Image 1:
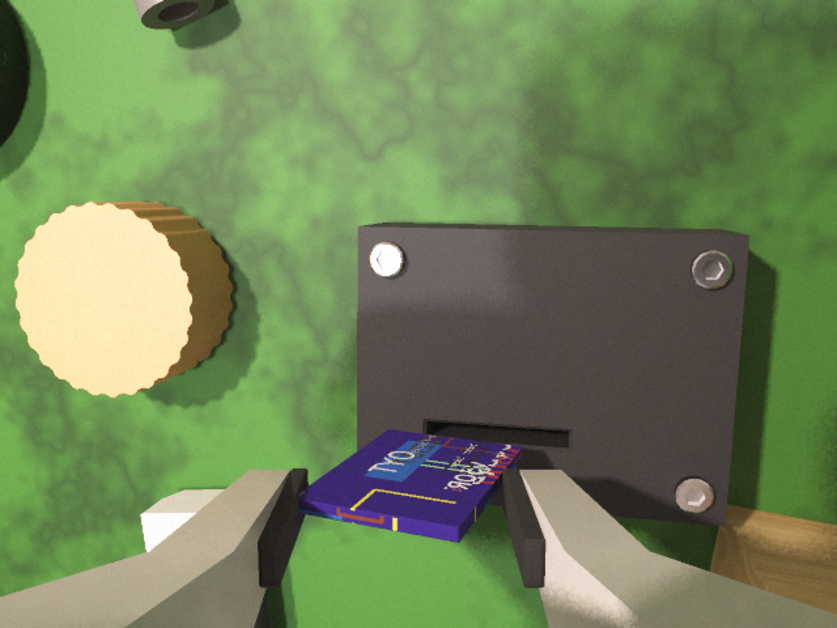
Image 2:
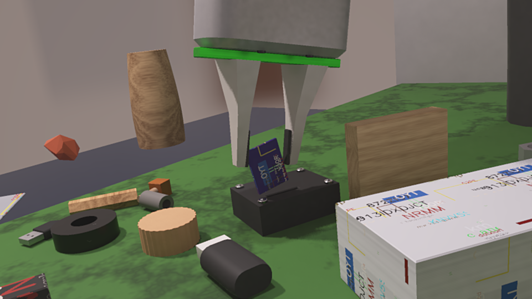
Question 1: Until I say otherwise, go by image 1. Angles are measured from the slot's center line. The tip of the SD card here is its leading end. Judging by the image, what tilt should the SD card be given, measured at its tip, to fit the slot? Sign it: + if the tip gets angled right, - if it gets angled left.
-11°
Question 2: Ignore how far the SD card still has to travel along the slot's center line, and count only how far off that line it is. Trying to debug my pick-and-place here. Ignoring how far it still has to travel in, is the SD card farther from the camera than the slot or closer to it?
Farther
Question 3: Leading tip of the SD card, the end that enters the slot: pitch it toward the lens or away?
Away
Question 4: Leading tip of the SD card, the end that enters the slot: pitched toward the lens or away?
Toward the lens
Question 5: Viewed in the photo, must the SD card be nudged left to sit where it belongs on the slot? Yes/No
No
